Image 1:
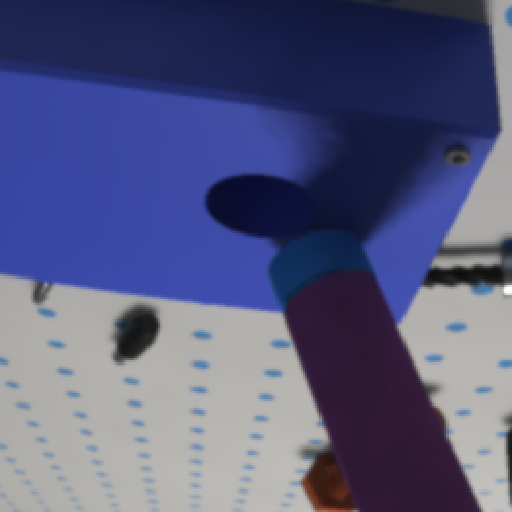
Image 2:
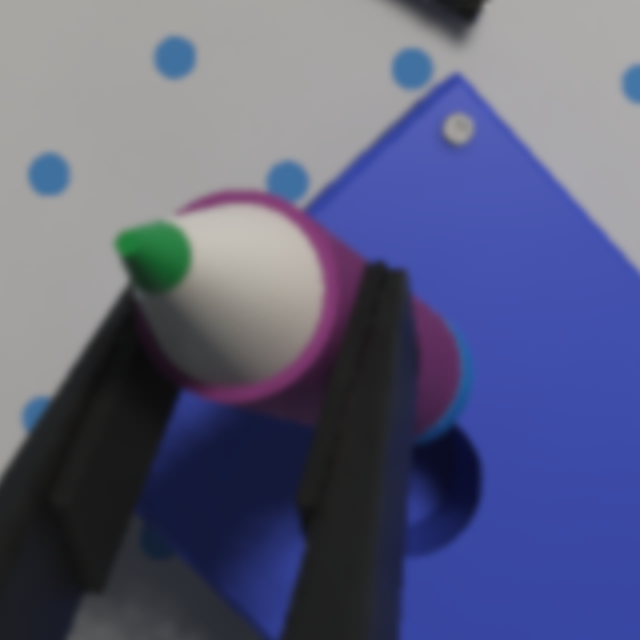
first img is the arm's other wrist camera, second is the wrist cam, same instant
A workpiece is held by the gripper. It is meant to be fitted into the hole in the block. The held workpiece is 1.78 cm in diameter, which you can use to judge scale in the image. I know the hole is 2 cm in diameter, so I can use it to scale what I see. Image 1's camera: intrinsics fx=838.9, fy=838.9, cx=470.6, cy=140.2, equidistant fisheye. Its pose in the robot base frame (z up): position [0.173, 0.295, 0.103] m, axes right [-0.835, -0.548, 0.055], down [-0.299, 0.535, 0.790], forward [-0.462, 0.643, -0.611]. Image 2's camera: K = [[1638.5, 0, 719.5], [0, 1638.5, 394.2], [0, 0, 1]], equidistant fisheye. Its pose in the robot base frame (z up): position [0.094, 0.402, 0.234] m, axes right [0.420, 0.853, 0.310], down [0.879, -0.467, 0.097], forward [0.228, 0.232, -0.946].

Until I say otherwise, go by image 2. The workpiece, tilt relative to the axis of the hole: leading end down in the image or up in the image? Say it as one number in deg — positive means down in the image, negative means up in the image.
10
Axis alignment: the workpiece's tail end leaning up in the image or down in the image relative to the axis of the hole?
up
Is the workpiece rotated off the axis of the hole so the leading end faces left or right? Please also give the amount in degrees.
right, 18°
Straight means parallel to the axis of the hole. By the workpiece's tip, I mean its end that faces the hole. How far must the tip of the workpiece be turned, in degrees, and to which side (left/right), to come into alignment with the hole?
18 degrees, left
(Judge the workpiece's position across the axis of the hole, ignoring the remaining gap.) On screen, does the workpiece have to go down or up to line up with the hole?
Down
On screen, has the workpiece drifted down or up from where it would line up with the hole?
Up
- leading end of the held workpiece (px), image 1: (313, 256)
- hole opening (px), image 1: (261, 207)
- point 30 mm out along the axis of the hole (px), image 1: (247, 370)
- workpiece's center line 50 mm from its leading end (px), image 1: (418, 510)
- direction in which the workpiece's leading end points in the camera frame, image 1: [-0.41, -0.72, 0.56]
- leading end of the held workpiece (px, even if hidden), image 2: (405, 376)
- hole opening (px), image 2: (407, 482)
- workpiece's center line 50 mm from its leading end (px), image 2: (307, 329)
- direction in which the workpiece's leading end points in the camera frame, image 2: [0.00, 0.08, 1.00]
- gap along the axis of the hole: 3.0 mm
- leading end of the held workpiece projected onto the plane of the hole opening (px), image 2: (402, 374)
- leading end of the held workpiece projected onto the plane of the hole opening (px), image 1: (314, 242)
